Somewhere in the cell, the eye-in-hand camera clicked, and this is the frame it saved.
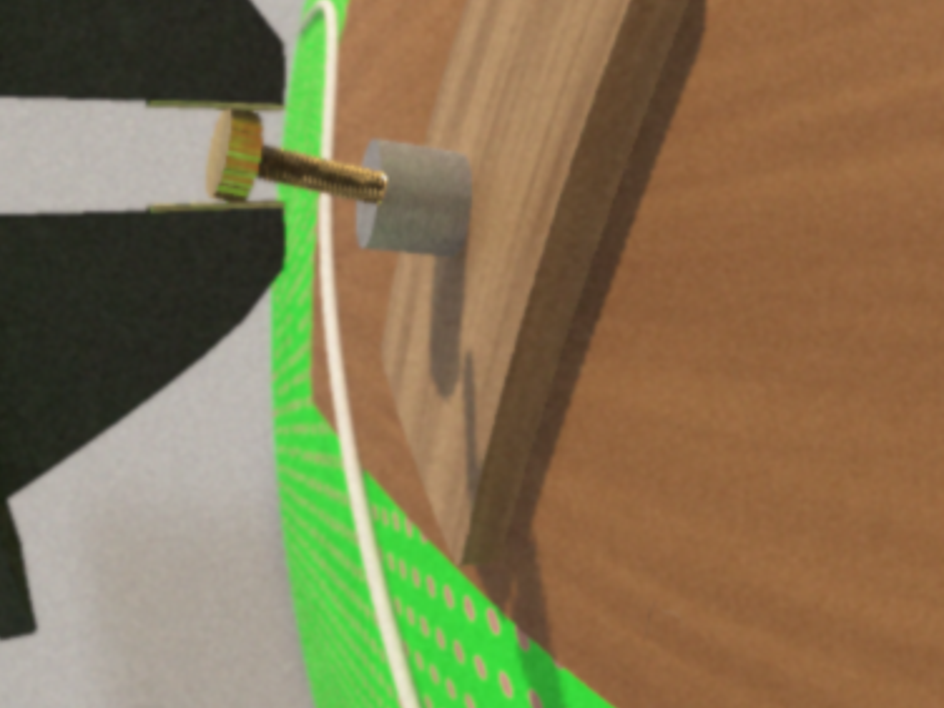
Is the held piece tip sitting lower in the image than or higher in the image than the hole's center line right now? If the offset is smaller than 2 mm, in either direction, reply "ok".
ok
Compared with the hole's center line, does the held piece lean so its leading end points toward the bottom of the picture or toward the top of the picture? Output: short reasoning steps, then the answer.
Leading end at (379, 188)
20 mm back along its center line: (254, 160)
If it were straight, that would be at (248, 169)
The difference has a component of 9.6 px toward the top of the picture
At about 7.55 px/mm, that's 9.6 / 7.55 = 1.3 mm
Its tail end leans asin(1.3 / 20) = 4° that way, so its leading end points toward the bottom of the picture
=> Down
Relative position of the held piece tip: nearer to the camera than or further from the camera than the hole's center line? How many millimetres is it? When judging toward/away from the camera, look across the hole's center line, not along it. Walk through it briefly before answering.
Leading end at (379, 188), hole at (367, 193)
Gap along the axis ≈ 0.7 mm
Pushed straight in, it lands at (383, 189)
Its miss has a component of 16.1 px nearer to the camera
Scale that way ≈ 1.31 px/mm
Offset = 16.1 / 1.31 = 12.3 mm
=> Nearer, 12.3 mm
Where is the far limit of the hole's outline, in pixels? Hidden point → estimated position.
(363, 192)
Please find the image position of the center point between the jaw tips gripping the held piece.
(279, 155)
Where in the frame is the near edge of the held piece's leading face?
(386, 189)
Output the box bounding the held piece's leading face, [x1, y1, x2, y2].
[372, 172, 386, 204]
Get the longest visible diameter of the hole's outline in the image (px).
34 px
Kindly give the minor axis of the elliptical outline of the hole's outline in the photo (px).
6 px
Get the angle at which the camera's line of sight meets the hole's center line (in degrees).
78 degrees
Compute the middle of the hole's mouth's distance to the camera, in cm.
12.0 cm
